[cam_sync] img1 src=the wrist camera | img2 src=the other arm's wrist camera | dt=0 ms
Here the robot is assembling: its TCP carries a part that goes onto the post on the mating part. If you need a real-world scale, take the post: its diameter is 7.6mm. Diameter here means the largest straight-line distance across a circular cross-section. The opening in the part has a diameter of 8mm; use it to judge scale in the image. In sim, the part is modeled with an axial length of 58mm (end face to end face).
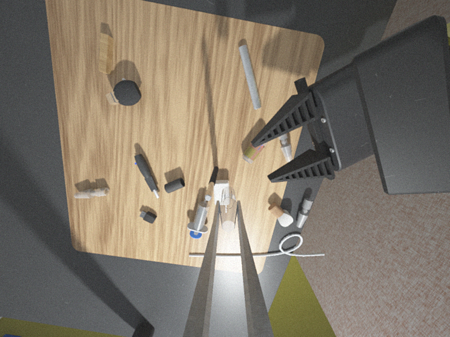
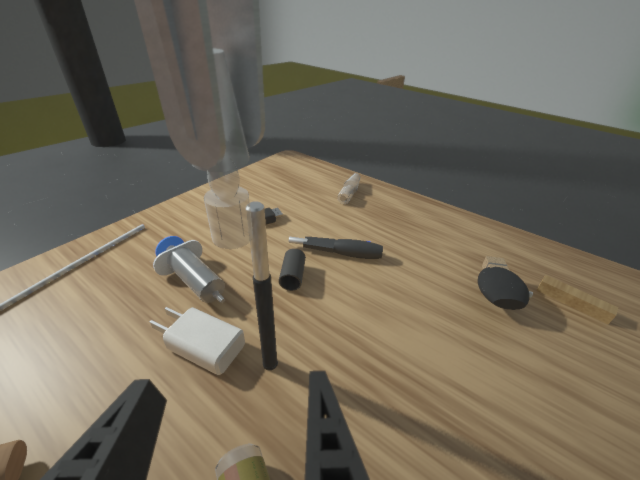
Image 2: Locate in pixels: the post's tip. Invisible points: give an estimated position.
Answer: (254, 205)
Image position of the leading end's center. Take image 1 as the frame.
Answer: (228, 192)
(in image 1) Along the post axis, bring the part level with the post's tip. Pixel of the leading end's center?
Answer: (228, 192)
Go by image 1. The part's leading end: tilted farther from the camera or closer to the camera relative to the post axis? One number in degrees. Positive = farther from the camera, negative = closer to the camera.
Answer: 0
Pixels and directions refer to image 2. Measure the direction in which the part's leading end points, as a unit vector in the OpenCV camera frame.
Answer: [-0.04, 0.79, 0.61]
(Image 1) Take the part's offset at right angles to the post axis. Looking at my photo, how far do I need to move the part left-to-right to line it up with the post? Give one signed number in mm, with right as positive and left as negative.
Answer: -21.1 mm
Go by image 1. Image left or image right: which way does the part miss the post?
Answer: Image right
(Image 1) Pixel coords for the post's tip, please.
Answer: (207, 198)
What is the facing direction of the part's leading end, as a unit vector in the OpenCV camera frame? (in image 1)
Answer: [0.00, -0.26, 0.97]
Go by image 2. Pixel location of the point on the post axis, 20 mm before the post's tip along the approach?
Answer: (250, 159)
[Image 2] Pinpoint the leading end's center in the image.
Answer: (233, 237)
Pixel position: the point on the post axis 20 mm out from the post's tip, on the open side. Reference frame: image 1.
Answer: (205, 207)
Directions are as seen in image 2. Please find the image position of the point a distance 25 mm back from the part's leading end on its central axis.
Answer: (223, 173)
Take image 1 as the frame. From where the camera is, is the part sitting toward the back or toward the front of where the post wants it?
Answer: front
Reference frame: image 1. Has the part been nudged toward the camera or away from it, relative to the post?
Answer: Toward it
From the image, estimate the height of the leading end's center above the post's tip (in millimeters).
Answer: 0.4 mm
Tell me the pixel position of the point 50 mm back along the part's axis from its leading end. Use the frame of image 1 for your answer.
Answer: (228, 219)
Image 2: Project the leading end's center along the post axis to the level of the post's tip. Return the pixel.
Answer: (233, 238)
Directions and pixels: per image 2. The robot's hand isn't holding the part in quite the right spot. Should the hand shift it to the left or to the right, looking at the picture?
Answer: It should shift it to the right.
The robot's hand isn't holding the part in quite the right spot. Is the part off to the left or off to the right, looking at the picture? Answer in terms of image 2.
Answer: It's off to the left.
